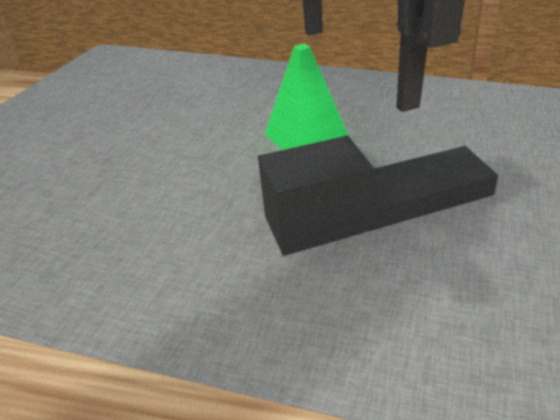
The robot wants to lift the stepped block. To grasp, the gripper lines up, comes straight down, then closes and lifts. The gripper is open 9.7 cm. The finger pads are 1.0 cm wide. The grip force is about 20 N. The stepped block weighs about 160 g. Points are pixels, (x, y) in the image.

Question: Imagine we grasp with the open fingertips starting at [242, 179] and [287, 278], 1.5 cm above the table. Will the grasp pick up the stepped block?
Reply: No
